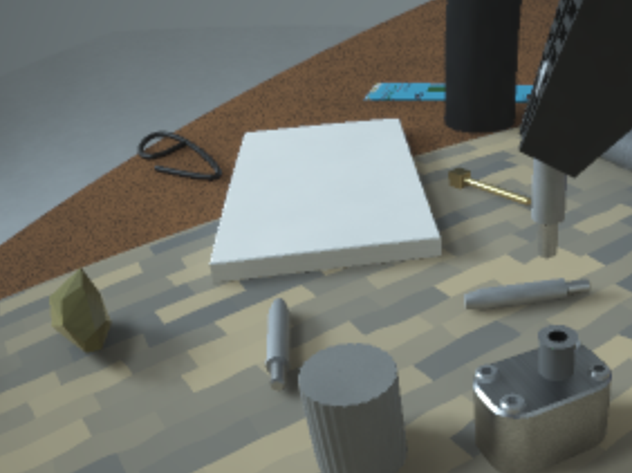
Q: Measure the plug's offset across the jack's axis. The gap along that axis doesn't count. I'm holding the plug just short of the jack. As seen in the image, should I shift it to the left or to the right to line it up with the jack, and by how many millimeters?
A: To the right, 4.1 mm
